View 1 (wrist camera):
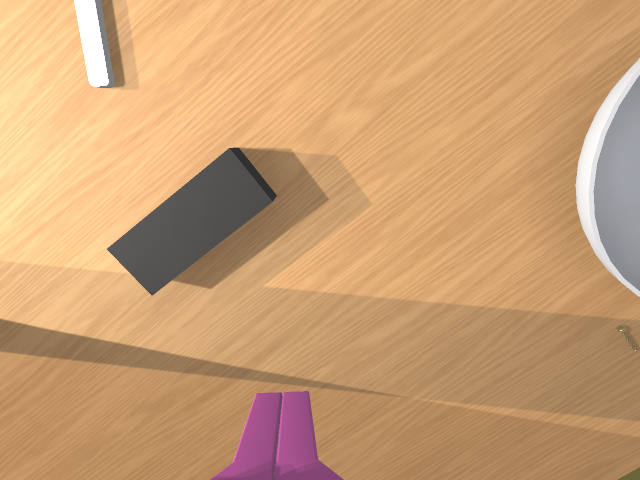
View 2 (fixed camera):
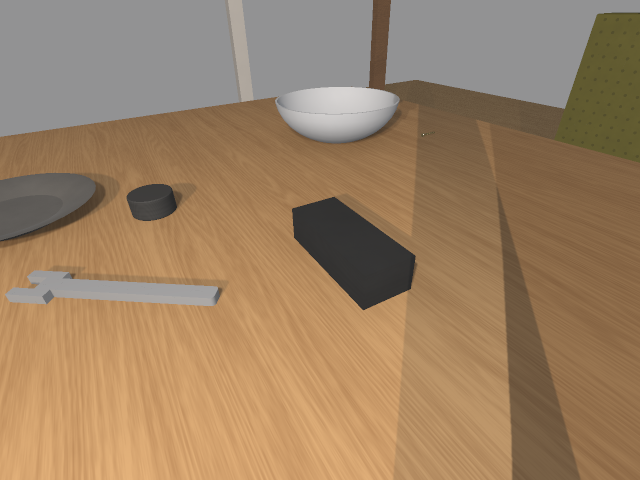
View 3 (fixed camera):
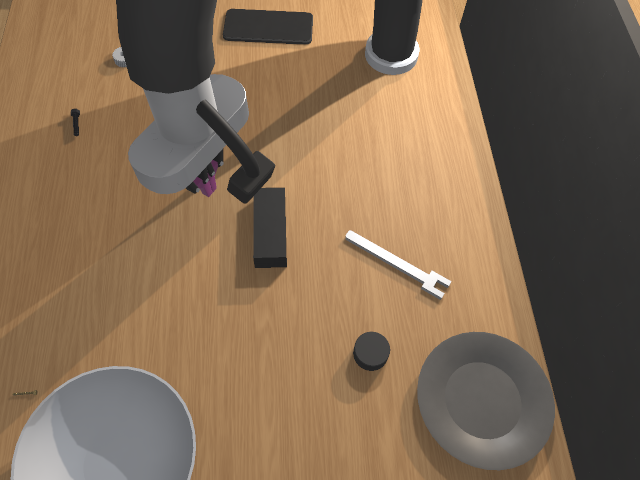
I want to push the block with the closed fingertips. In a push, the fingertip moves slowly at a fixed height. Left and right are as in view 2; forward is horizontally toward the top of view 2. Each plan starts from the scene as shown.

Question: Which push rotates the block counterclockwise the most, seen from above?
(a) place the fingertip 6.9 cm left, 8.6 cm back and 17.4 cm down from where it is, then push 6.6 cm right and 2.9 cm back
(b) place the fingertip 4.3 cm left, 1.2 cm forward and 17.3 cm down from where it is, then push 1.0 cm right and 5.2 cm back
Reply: (a)

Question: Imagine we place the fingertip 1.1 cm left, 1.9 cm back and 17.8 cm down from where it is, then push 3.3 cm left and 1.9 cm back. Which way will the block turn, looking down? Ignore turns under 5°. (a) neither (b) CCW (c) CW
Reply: b

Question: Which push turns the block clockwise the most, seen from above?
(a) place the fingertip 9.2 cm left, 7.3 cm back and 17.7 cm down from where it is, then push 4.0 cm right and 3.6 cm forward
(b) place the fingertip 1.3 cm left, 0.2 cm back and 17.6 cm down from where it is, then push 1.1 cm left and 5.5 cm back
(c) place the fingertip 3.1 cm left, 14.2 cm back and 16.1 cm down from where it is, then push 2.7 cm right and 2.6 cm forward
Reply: (a)

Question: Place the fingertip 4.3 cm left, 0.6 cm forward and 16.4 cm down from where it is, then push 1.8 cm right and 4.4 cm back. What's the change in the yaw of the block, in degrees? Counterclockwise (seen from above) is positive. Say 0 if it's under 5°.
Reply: -9

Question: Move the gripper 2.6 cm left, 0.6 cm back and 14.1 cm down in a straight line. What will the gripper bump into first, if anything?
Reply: Nothing

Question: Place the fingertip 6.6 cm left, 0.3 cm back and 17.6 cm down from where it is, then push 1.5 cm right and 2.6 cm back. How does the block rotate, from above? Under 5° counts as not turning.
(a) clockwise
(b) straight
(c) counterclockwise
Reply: b

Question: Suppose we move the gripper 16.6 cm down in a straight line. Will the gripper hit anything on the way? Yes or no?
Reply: No

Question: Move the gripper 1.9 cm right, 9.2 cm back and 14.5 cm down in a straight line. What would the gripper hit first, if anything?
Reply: Nothing
